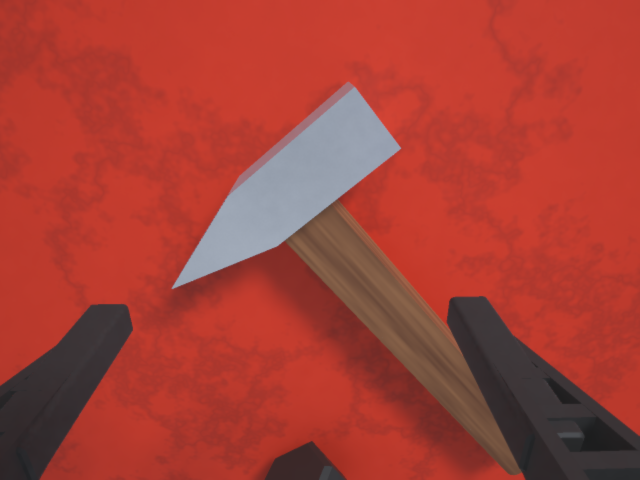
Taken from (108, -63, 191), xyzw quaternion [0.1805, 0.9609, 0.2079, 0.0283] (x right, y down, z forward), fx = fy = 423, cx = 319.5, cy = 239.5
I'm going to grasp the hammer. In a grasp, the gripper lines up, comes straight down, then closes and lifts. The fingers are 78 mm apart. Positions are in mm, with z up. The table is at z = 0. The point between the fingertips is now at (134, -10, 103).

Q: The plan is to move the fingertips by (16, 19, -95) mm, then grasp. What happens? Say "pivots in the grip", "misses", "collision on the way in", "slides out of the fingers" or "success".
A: collision on the way in

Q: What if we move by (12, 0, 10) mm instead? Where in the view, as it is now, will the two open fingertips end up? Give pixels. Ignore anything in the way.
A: (67, 360) and (408, 352)

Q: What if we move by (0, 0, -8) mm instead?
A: (142, 300) and (438, 294)
